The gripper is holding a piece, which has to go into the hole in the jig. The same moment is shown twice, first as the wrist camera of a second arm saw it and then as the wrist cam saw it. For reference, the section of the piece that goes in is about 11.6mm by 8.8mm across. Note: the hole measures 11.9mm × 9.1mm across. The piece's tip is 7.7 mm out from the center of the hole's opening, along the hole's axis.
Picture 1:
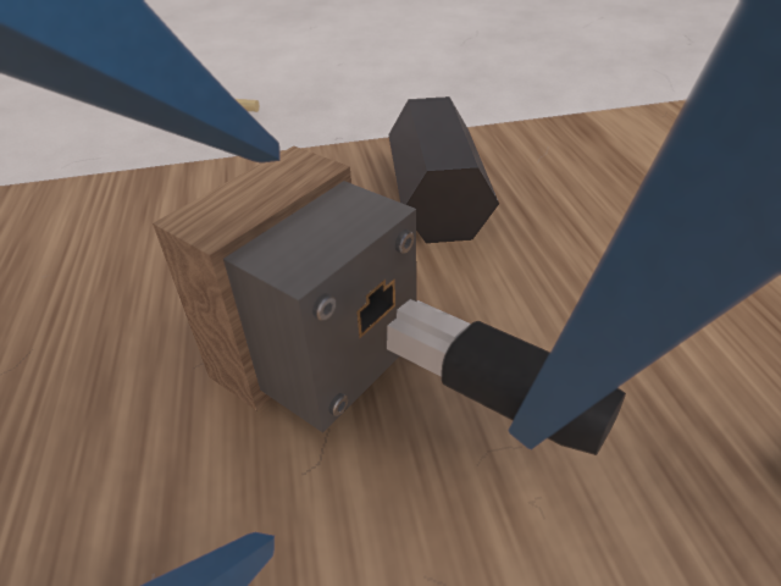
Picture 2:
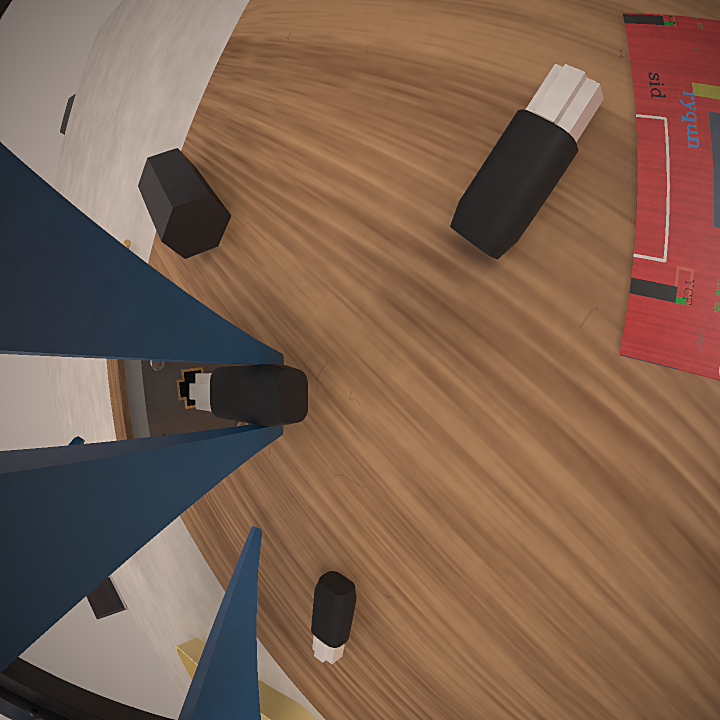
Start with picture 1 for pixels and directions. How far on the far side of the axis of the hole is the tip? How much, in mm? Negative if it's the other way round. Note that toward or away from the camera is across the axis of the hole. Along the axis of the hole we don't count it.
-0.5
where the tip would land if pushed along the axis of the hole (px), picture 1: (375, 310)
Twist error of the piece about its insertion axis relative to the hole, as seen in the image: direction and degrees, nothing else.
clockwise 7°
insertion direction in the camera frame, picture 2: [-0.77, 0.02, 0.64]
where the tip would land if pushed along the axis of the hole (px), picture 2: (194, 390)
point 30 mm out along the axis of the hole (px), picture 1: (490, 366)
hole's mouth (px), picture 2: (194, 387)
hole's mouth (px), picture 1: (377, 308)
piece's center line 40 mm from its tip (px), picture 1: (572, 405)
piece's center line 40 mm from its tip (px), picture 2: (274, 395)
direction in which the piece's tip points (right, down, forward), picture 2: [-0.75, 0.04, 0.66]
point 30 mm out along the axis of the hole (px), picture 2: (238, 392)
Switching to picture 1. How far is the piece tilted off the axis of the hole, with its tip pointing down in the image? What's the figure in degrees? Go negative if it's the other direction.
2
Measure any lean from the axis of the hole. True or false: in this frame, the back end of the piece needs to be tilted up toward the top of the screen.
False
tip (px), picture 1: (401, 323)
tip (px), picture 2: (203, 391)
